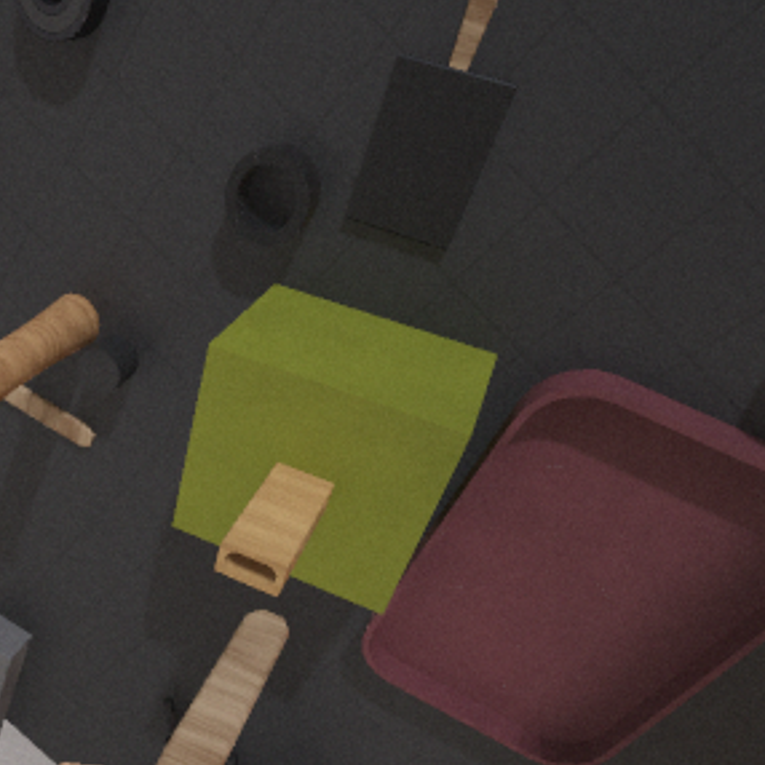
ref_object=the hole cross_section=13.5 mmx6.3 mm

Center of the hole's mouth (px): (250, 568)
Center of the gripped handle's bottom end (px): (271, 616)
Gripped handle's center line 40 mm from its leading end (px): (210, 726)
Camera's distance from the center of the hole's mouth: 18.5 cm
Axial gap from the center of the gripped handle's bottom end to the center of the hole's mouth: 13.3 mm
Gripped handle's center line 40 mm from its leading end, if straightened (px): (202, 744)
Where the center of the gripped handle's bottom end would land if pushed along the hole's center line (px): (289, 583)
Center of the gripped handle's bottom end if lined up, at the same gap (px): (230, 601)
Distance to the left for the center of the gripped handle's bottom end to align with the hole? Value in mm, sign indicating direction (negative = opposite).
10.0
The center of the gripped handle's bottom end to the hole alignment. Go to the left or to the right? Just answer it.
Left
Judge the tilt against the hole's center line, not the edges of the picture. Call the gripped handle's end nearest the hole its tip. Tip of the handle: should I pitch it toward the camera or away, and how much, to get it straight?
Toward, 8°
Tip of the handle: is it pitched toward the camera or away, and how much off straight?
Away, 8°
